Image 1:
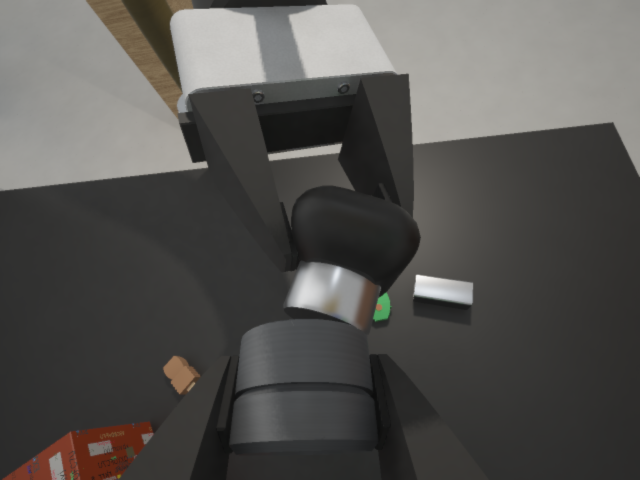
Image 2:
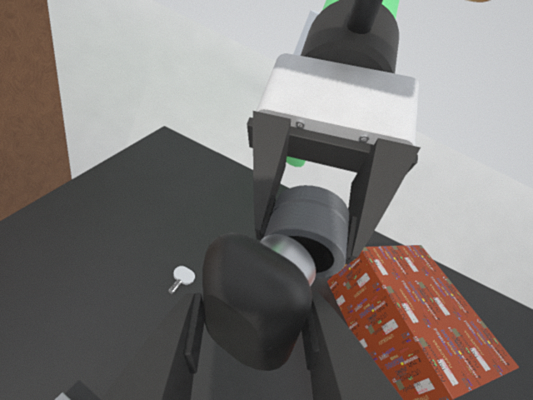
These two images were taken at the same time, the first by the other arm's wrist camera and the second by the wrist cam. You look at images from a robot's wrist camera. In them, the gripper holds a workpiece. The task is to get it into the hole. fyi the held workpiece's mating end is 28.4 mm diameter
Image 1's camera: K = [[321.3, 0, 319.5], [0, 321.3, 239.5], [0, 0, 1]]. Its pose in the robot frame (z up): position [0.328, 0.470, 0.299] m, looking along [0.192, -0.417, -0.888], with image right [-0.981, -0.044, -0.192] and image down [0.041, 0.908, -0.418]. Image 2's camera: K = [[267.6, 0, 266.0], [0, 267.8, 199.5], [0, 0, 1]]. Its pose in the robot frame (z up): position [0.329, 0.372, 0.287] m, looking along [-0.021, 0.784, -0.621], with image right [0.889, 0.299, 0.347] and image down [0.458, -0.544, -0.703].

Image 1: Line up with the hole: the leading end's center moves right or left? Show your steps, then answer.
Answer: Leading end at (324, 324), hole at (305, 341)
Gap along the axis ≈ 5.0 mm
Pushed straight in, it lands at (324, 339)
Its miss has a component of 19.7 px right
Scale that way ≈ 3.26 px/mm
Offset = 19.7 / 3.26 = 6.0 mm
So: Left
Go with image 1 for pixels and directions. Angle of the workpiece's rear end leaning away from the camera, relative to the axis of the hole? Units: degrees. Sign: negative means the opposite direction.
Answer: -8
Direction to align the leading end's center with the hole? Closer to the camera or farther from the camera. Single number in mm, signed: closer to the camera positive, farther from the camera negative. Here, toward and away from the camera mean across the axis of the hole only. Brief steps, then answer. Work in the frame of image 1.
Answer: Image 1: leading end at (324, 324), hole at (305, 341)
Image 2: leading end at (287, 260), hole at (301, 255)
Let g be the gap along the axis, d the offset away from image 1's camera, and s the offset to the right in image 1
s ≈ 6.0 mm
In image 1 it looks 5.1 mm out along the axis: 0.95 g - 0.3 d + 0.01 s = 5.1
In image 2 it looks 3.2 mm out along the axis: 0.84 g + 0.54 d - 0.05 s = 3.2
Solving: g = 4.9 mm, d = -1.2 mm
So: -1.2
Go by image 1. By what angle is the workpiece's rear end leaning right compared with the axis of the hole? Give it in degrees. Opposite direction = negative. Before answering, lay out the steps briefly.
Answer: Leading end at (324, 324)
30 mm back along its center line: (350, 242)
If it were straight, that would be at (321, 244)
The difference has a component of 27.5 px right
At about 2.77 px/mm, that's 27.5 / 2.77 = 9.9 mm
Its rear end leans asin(9.9 / 30) = 19° that way, so its leading end points left
So: 19
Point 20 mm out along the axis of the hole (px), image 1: (305, 283)
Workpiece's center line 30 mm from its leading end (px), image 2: (246, 311)
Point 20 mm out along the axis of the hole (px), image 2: (293, 297)
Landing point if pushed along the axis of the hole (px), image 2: (289, 250)
